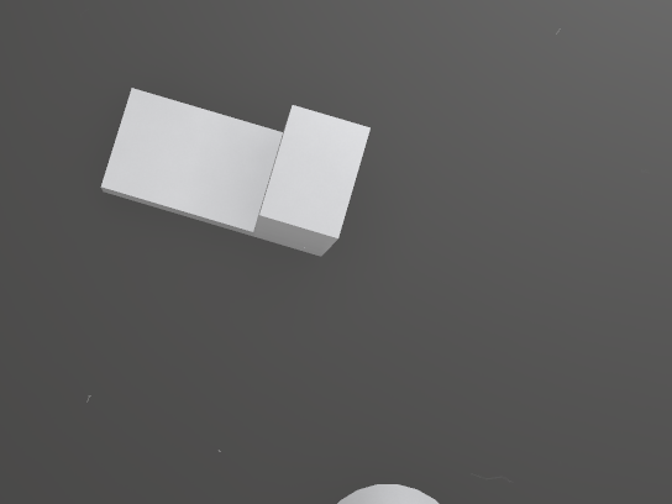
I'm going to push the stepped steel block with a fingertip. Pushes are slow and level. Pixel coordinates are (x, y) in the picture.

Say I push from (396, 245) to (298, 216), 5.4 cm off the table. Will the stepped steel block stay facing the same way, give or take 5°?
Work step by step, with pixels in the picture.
In the picture, it goes mostly left.
The center of mass is at (271, 178). Projected to the push's height, it's at (276, 163).
The push's line passes below the center of mass.
Pushing left, below the center of mass, turns it clockwise.
Answer: No.
